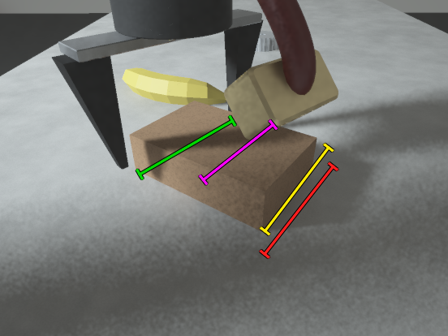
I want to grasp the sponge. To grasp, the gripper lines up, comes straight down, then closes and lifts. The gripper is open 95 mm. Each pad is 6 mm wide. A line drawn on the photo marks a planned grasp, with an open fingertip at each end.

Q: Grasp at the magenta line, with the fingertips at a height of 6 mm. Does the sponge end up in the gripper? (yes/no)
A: no
